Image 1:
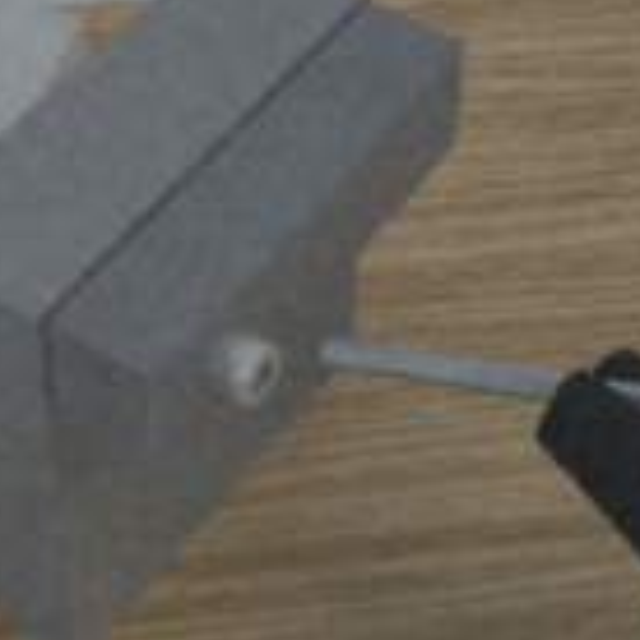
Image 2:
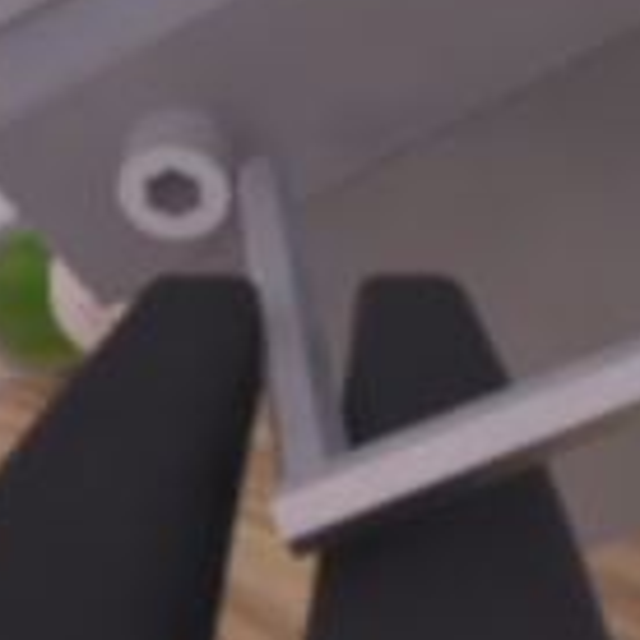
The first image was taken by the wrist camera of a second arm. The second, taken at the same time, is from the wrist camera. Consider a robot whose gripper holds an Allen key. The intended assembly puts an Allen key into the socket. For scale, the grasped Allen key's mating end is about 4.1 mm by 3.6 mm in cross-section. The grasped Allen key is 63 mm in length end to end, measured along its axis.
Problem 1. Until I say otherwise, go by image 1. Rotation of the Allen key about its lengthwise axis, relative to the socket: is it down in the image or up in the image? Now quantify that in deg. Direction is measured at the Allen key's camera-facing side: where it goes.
up, 13°
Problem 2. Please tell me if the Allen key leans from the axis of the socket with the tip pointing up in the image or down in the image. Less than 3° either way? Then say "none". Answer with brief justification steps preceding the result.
Tip at (324, 351)
20 mm back along its center line: (474, 375)
If it were straight, that would be at (458, 420)
The difference has a component of 47.5 px up in the image
At about 8.0 px/mm, that's 47.5 / 8.0 = 5.9 mm
Its rear end leans asin(5.9 / 20) = 17° that way, so its tip points down in the image
So: down
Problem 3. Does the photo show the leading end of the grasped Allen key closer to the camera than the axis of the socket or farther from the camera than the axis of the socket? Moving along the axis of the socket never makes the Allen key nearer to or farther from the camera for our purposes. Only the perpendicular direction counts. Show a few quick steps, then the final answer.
Image 1: tip at (324, 351), socket at (263, 376)
Image 2: tip at (264, 177), socket at (173, 193)
Let g be the gap along the axis, d the offset away from image 1's camera, and s the offset downward in image 1
s ≈ -6.5 mm
In image 1 it looks 5.4 mm out along the axis: 0.93 g + 0.36 d = 5.4
In image 2 it looks 6.4 mm across the axis (right is positive): 0.99 d - 0.16 s = 6.4
Solving: g = 3.7 mm, d = 5.4 mm
So: farther
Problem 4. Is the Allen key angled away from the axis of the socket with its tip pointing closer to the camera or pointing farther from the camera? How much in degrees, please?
closer, 1°
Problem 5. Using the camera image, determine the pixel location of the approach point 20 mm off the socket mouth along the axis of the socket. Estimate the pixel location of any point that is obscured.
(397, 447)
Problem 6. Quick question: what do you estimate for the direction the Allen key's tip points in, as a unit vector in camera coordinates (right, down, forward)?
[-0.89, -0.16, 0.42]
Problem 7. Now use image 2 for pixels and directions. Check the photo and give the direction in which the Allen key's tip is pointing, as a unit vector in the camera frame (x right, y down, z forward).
[-0.21, -0.29, 0.94]
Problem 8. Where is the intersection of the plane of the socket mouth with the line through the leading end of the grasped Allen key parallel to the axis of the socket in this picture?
(268, 152)
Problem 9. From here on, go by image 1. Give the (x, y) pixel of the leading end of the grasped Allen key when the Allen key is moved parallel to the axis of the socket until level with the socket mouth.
(300, 338)
